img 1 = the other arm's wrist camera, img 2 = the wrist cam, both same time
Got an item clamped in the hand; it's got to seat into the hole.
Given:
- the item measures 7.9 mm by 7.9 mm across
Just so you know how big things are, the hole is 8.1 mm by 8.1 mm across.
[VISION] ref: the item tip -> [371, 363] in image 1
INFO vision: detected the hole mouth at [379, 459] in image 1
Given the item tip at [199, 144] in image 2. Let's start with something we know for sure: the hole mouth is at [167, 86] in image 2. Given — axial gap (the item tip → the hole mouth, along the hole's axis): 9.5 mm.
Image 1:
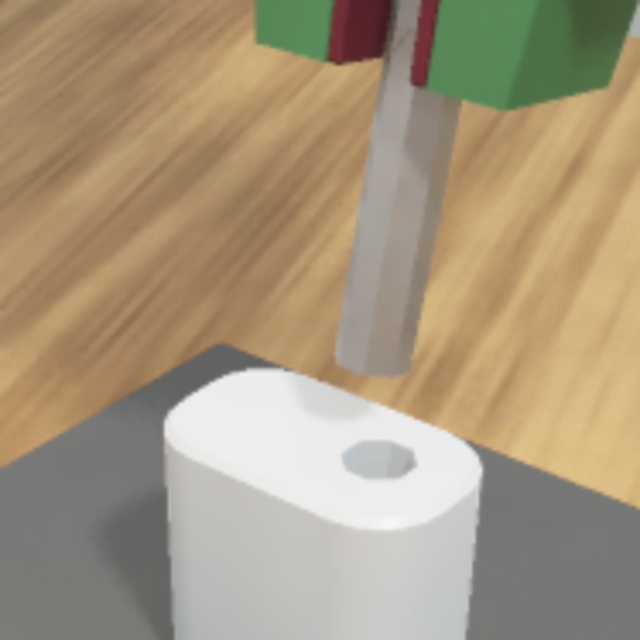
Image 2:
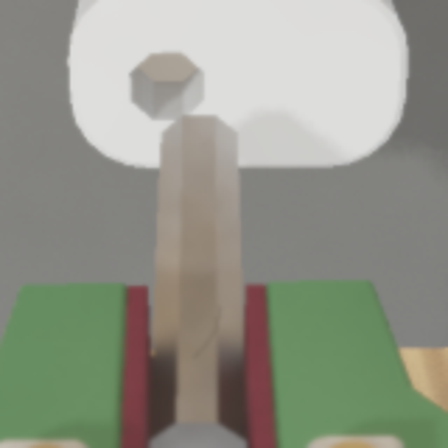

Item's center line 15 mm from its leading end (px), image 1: [397, 222]
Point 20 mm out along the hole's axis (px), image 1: [387, 288]
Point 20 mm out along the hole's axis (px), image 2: [164, 169]
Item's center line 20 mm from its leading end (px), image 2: [198, 277]
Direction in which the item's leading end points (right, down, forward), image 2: [0.01, -0.75, 0.66]
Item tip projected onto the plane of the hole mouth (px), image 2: [198, 107]
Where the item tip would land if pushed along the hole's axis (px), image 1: [368, 440]
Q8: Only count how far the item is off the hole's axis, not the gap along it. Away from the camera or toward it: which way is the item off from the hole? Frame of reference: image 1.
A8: away
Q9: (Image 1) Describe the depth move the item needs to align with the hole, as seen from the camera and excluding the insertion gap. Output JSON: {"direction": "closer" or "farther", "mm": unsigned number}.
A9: {"direction": "closer", "mm": 4.0}
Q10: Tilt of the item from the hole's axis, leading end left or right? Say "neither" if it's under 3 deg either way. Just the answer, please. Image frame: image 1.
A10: Left
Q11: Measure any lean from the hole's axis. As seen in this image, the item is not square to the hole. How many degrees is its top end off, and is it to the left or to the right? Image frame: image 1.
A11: 7 degrees, to the right
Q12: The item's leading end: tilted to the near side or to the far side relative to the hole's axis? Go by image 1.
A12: Near side
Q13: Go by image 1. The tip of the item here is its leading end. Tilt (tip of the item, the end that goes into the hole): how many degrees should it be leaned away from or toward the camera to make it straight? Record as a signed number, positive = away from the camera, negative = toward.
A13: 9°
